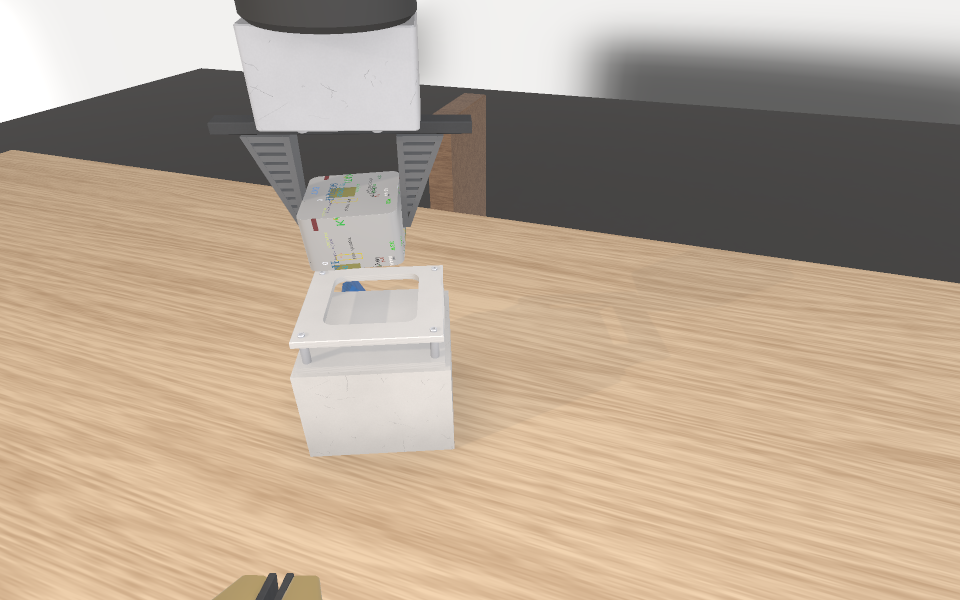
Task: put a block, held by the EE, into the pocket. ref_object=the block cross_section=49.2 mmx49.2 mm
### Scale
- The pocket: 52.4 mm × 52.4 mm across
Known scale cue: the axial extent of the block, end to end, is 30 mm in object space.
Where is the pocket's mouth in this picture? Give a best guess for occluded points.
(373, 297)
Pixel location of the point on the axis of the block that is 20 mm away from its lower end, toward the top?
(354, 211)
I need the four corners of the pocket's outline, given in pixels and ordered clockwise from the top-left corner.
(335, 276), (419, 273), (416, 321), (321, 325)
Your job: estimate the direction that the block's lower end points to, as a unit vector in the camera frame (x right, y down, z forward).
[0.04, 0.79, 0.61]
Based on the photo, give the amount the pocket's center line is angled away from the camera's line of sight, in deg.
57
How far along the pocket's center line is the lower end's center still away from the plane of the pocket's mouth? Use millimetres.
36.4 mm
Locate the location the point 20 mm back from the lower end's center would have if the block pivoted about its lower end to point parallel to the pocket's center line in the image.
(356, 210)
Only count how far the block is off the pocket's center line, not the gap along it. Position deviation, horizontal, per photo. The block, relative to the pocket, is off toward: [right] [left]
Left
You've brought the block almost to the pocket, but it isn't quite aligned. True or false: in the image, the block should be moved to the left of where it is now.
False
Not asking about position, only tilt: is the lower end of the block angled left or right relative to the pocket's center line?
Right
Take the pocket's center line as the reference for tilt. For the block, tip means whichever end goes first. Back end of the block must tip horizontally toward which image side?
Right
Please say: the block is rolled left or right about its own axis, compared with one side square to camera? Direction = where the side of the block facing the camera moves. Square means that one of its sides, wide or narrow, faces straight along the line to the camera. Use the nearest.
Left
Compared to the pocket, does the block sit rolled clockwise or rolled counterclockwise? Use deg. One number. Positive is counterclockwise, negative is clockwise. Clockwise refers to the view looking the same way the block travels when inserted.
+1
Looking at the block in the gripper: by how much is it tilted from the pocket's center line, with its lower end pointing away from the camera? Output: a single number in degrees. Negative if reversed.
+3
